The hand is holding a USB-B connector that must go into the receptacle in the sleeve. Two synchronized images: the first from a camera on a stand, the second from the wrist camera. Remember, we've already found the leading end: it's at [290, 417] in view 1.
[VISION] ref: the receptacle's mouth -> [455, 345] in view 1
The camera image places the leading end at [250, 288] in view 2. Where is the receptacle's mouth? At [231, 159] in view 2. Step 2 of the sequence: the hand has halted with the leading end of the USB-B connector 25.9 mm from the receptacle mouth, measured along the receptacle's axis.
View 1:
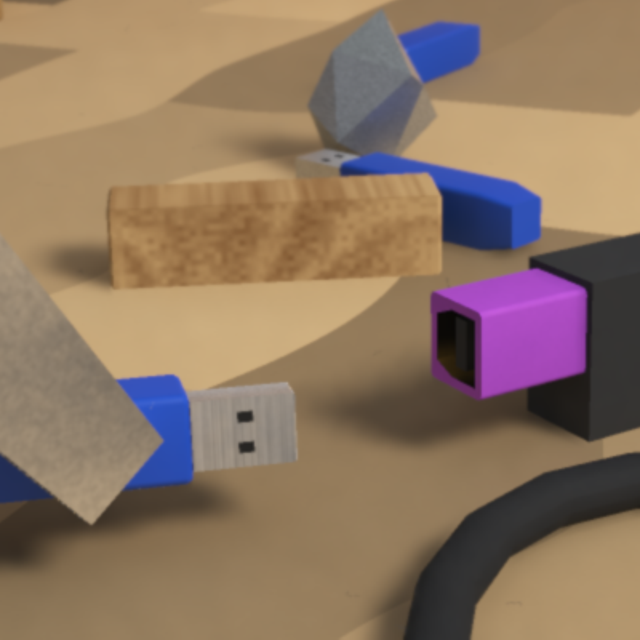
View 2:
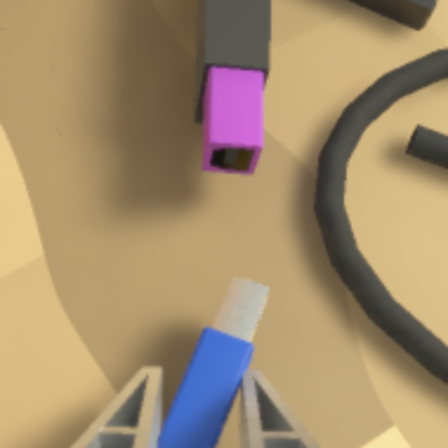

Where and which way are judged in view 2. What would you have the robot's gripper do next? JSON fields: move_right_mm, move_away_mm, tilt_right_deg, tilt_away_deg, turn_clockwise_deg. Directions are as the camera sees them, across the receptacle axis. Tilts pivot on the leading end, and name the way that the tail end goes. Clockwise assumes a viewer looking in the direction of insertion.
{"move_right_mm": -4.1, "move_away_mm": -2.5, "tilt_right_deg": 20, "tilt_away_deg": 3, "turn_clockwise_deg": 6}
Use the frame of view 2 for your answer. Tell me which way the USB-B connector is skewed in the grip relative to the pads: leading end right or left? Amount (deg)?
right, 20°
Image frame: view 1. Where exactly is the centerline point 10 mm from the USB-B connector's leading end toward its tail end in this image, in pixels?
[203, 426]
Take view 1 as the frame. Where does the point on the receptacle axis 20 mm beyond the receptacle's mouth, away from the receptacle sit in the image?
[314, 379]
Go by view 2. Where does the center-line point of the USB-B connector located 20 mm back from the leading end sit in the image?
[213, 380]
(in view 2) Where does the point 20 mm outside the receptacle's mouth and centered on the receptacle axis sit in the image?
[229, 254]
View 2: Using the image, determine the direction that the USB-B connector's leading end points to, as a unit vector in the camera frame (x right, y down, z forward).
[0.36, -0.91, 0.22]
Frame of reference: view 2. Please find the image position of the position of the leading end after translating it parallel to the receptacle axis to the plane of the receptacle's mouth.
[252, 165]
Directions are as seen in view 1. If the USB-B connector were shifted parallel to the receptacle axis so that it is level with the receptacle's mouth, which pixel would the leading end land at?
[477, 370]
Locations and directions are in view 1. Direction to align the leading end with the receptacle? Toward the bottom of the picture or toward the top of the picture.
up
